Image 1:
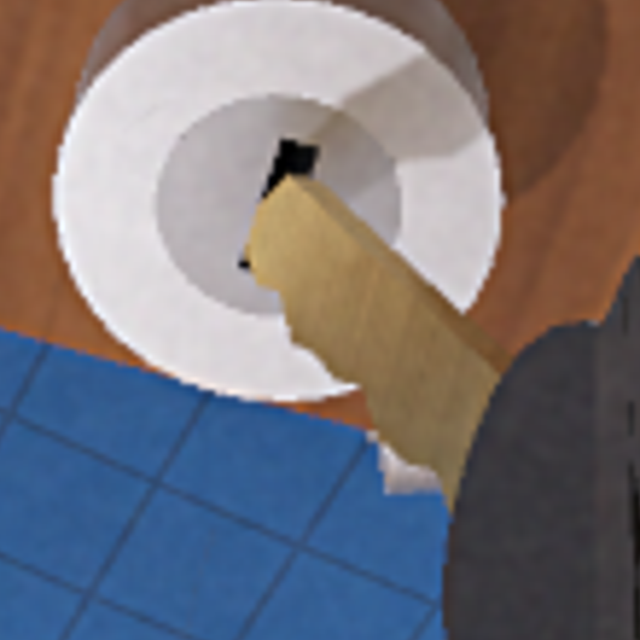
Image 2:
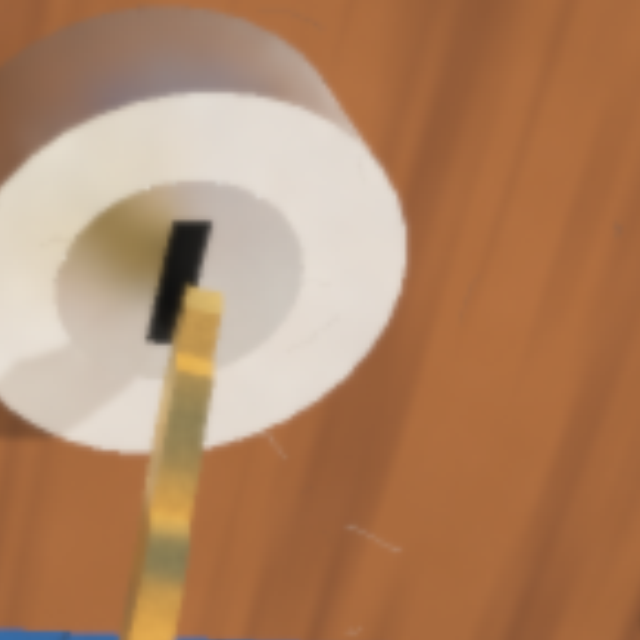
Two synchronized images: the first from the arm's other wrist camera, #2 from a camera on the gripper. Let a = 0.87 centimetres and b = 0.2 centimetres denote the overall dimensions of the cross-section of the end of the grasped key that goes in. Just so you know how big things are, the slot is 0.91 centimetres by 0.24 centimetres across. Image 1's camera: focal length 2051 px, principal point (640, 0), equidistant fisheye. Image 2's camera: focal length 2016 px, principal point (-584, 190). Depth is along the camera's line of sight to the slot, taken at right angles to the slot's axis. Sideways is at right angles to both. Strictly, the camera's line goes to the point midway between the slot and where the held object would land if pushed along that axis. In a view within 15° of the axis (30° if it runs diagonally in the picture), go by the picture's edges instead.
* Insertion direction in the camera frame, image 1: [-0.14, -0.35, 0.93]
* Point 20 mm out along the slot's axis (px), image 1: (273, 383)
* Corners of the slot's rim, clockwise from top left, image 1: (281, 136), (320, 147), (275, 278), (237, 267)
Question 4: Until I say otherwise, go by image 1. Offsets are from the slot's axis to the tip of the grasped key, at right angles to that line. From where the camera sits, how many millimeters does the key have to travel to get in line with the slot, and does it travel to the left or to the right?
1 mm, to the right
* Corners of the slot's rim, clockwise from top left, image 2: (172, 219), (212, 220), (183, 343), (144, 342)
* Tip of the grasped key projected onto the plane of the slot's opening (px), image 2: (188, 279)
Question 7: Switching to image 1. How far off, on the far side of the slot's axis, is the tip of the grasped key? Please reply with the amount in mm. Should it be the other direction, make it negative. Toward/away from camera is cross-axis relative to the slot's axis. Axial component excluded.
0
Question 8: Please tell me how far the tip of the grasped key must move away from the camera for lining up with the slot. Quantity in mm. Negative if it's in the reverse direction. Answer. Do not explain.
0
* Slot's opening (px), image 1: (278, 208)
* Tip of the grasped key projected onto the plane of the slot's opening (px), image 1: (267, 210)
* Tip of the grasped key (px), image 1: (266, 231)
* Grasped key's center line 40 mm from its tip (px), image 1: (586, 559)
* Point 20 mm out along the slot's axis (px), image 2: (272, 491)
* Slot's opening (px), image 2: (178, 282)
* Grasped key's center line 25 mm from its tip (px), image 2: (149, 627)
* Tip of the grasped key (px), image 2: (200, 304)
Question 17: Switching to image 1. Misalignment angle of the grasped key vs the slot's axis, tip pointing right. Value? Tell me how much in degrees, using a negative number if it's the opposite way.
-20.0
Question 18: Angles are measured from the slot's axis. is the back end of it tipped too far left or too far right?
right
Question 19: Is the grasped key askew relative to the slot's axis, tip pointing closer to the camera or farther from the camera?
Farther
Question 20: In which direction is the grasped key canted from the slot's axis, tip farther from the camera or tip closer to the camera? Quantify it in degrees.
Farther, 6.3°
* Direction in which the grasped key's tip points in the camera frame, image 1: [-0.48, -0.25, 0.84]
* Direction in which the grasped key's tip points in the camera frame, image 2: [0.37, -0.63, 0.68]
